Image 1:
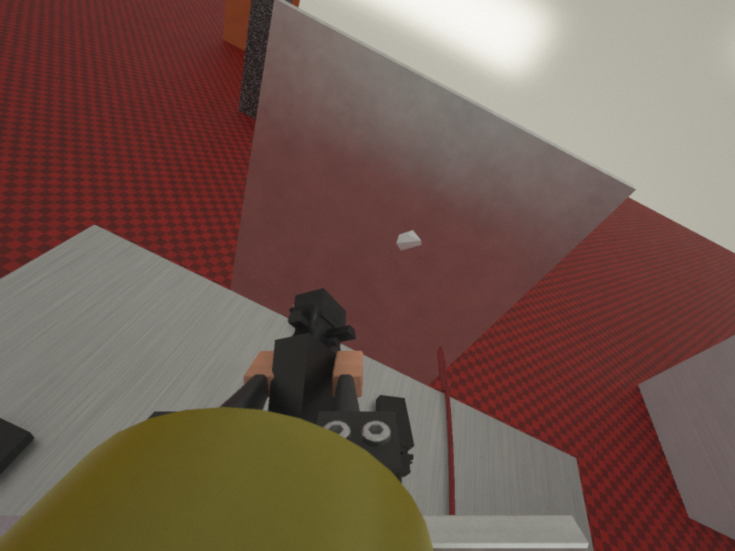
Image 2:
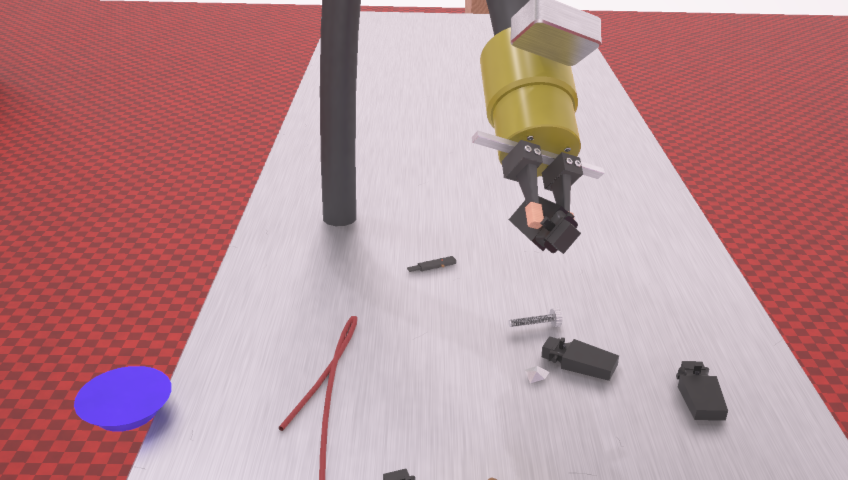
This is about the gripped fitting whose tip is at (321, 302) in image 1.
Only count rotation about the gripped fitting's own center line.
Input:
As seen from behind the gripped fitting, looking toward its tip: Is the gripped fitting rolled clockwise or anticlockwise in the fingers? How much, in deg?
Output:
24° anticlockwise
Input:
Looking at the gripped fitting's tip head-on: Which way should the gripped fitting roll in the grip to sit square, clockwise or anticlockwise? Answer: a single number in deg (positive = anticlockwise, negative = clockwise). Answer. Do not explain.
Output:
24
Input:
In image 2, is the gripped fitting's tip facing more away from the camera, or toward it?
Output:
Toward
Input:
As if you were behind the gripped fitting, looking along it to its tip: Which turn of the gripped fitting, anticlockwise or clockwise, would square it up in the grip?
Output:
Clockwise
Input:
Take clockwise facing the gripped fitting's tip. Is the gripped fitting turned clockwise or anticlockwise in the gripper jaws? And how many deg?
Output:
24° clockwise
